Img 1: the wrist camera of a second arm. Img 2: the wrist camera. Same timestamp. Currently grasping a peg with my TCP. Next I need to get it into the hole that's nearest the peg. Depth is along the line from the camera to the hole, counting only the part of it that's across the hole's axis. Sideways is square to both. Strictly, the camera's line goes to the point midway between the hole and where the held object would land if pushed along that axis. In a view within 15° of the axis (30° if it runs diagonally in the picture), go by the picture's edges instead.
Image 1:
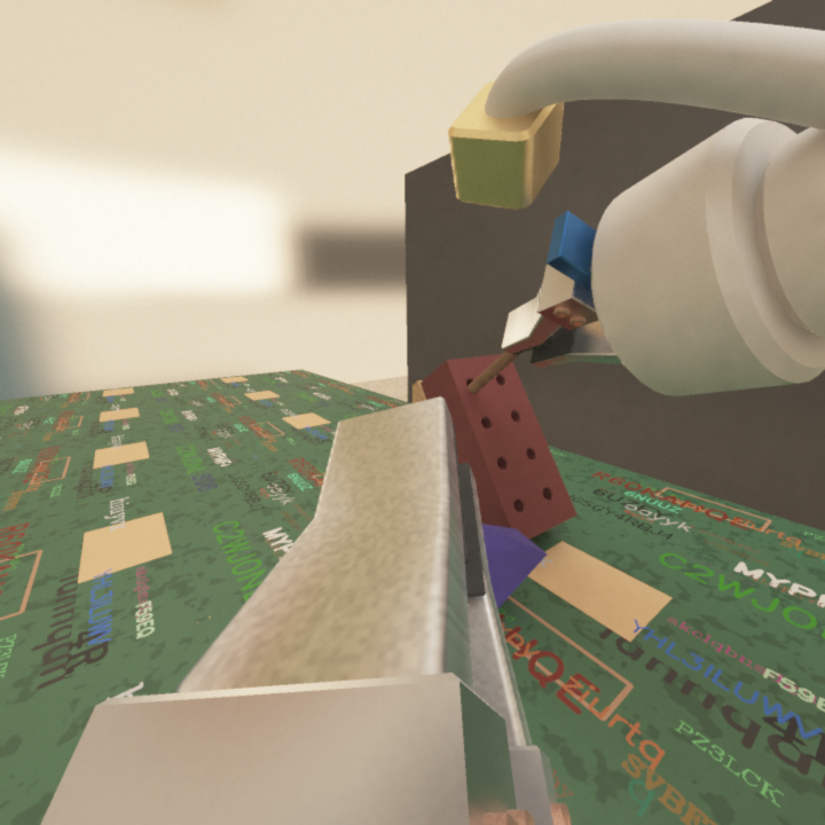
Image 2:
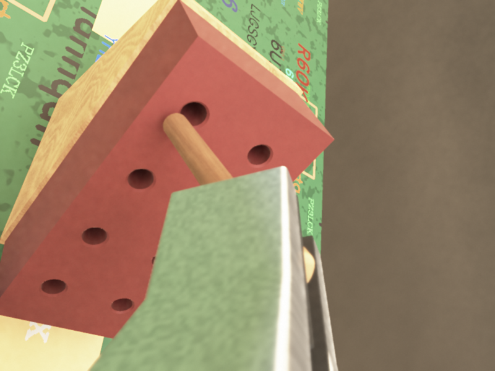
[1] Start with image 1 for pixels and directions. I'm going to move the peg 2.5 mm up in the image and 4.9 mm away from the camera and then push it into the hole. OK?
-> Not yet. Tilt the peg's back end 6° down in the image and 8° towards the camera, pivoting on its tip. Then make that move, and guide it straight in.
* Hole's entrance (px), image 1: (472, 384)
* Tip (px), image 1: (472, 389)
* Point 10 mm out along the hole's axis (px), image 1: (482, 377)
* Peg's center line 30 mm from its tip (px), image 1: (506, 358)
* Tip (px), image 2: (175, 124)
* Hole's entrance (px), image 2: (193, 115)
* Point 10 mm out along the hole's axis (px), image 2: (200, 134)
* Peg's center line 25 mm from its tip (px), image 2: (210, 173)
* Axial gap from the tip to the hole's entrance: 2.9 mm
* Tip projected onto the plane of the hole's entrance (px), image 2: (173, 119)
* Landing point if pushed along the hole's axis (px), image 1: (469, 391)
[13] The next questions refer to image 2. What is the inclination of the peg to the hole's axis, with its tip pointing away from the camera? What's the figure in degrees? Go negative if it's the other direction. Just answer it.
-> +1
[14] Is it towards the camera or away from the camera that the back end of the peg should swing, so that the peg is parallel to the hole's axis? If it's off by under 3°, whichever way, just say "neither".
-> neither
